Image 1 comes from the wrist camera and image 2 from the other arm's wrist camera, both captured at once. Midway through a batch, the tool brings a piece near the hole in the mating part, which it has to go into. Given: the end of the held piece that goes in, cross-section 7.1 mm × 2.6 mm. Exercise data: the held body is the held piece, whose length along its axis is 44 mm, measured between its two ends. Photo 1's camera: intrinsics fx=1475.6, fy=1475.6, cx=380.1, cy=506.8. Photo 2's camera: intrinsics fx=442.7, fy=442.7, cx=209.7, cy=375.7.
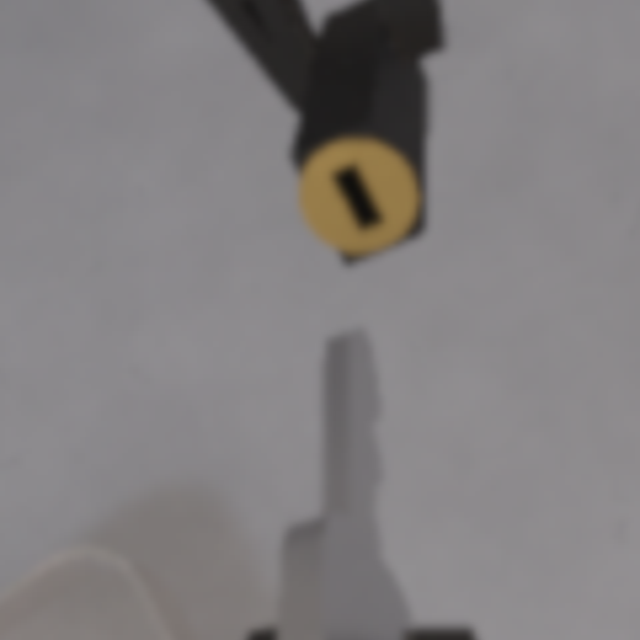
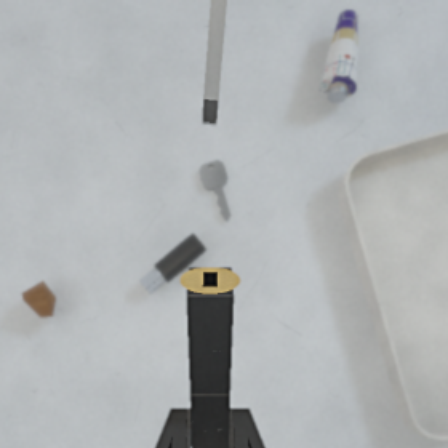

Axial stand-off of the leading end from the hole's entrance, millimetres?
29.1 mm
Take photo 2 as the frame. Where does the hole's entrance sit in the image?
x=210, y=279
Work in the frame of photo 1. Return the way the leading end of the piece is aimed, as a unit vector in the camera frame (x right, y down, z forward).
[-0.01, -0.79, 0.61]
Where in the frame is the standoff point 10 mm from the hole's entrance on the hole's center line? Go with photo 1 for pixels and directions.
x=353, y=234
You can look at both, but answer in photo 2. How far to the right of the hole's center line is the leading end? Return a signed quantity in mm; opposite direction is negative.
-0.1
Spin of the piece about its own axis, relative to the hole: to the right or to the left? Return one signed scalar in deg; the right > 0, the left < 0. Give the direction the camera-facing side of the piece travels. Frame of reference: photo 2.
-1.0
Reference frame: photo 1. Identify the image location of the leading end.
x=353, y=337
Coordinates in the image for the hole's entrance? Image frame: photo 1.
x=357, y=197
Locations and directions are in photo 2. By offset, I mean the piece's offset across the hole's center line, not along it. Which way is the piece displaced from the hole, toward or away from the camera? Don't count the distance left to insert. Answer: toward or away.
away
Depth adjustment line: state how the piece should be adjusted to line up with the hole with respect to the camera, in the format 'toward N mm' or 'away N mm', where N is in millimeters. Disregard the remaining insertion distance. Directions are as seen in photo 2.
toward 2.2 mm
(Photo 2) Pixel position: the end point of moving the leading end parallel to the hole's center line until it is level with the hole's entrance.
x=209, y=275
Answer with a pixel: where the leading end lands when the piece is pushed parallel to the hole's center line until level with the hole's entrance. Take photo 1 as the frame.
x=367, y=214
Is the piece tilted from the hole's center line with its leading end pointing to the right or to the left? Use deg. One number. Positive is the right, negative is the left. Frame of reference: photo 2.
-5.2
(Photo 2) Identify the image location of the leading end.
x=209, y=123
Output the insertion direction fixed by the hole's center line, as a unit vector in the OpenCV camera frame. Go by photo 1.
[0.04, -0.56, 0.83]
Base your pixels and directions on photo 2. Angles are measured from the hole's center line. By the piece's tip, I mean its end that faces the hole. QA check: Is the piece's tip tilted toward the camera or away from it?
The tip is tilted 17.7° toward the camera.
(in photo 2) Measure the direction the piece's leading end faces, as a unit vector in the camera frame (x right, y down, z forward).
[-0.09, 0.94, 0.34]
